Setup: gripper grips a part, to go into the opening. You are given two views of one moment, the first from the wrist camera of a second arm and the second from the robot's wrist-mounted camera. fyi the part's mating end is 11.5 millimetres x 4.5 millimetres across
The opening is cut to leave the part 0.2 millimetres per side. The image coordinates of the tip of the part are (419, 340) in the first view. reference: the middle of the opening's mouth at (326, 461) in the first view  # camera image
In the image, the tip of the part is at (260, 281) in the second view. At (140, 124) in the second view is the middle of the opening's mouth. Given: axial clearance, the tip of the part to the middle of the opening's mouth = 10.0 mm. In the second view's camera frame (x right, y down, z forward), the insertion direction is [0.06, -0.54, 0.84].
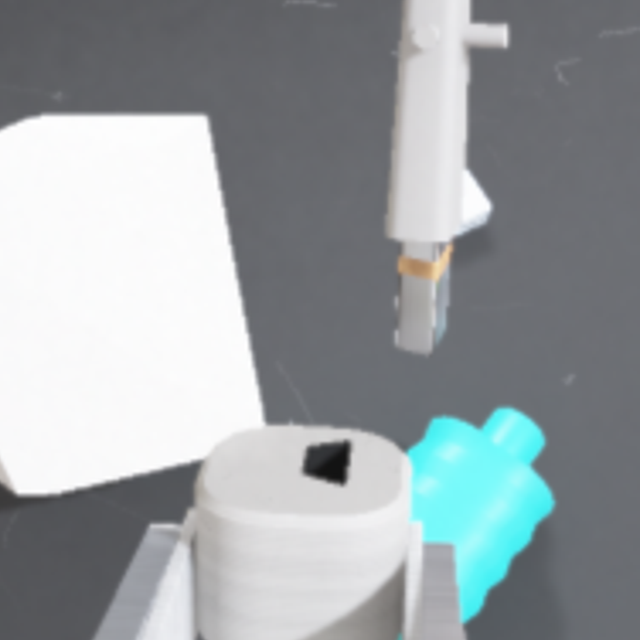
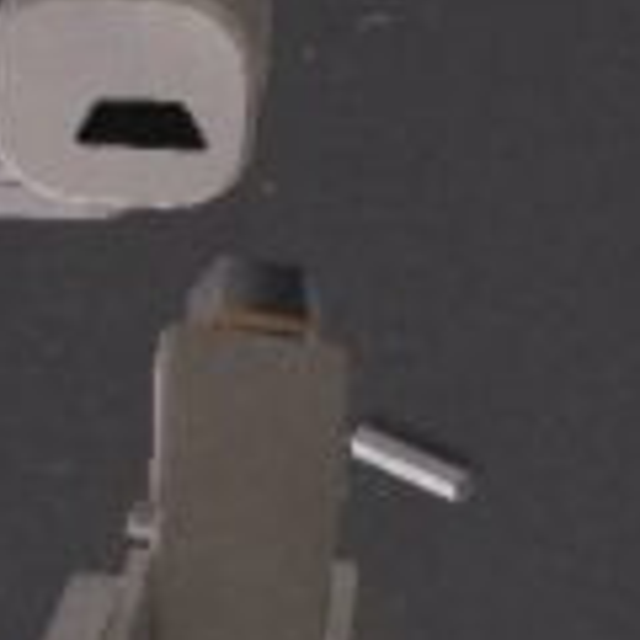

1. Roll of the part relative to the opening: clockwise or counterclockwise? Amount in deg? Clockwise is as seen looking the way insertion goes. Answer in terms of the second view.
clockwise, 8.2°
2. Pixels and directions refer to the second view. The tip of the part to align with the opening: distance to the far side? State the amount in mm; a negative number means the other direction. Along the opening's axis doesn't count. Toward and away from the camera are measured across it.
-7.0
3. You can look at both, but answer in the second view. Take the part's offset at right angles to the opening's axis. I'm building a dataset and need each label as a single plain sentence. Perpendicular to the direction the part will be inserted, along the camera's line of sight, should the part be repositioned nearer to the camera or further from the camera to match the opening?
It should be repositioned nearer to the camera.
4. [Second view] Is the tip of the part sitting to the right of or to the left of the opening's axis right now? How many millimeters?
right, 12.9 mm
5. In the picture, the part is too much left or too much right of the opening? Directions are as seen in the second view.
Too much right
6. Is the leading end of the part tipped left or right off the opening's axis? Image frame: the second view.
left
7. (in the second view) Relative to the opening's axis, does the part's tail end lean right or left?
right
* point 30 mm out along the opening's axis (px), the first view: (337, 179)
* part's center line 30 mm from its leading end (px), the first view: (434, 67)
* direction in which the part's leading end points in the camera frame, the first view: [-0.05, 0.96, 0.28]
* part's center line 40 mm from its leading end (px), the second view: (241, 592)
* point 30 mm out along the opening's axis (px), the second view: (88, 315)
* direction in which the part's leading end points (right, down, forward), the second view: [0.01, -0.54, 0.84]
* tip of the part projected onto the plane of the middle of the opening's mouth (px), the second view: (269, 220)
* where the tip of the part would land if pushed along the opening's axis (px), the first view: (414, 424)
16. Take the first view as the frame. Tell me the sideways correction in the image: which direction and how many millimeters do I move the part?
Left, 9.3 mm
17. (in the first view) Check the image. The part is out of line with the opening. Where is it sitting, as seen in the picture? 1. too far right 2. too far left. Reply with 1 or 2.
1
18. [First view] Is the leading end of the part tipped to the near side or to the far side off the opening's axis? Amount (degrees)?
near side, 3.0°
